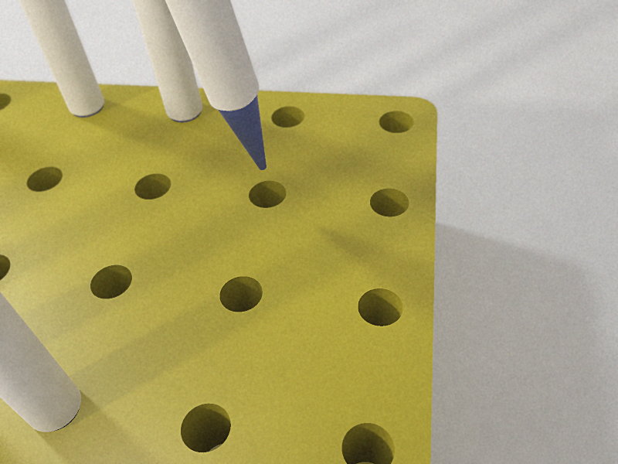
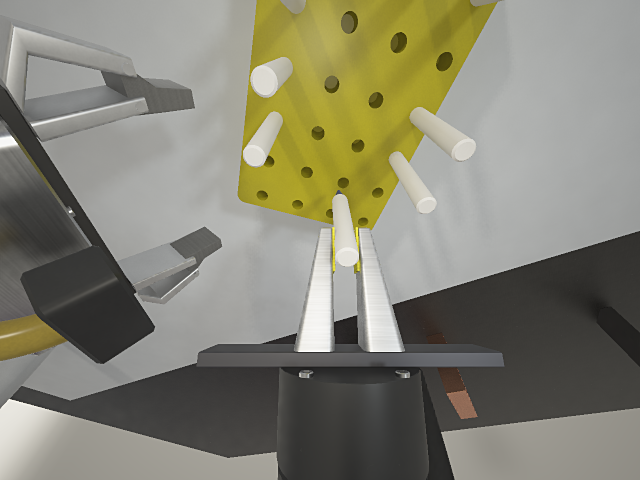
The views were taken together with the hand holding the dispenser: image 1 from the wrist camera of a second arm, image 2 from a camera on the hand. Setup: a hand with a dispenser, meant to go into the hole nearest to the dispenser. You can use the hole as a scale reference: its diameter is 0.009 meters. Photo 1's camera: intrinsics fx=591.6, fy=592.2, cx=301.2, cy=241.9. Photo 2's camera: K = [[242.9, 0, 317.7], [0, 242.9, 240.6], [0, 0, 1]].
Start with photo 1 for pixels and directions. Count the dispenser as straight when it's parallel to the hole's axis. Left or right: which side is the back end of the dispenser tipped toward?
Left
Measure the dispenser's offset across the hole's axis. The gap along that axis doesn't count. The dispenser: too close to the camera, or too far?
Too close
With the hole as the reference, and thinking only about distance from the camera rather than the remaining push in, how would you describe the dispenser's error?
Closer to the camera than the target
